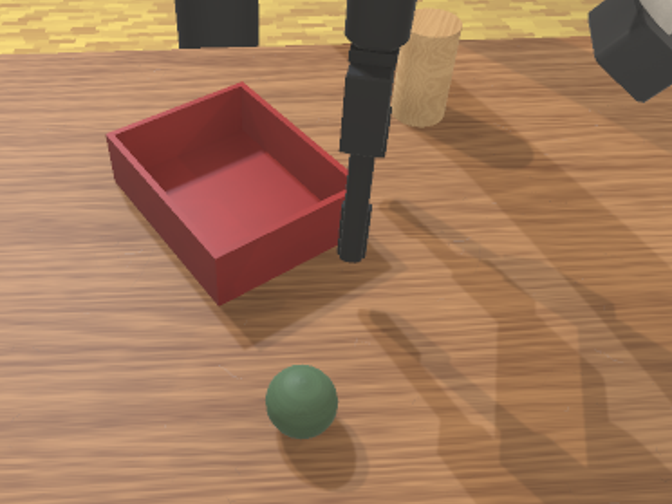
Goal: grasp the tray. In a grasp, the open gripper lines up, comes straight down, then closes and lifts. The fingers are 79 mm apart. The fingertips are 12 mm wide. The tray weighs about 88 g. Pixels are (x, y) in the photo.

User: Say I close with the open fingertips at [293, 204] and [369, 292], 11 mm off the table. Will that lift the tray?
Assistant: Yes
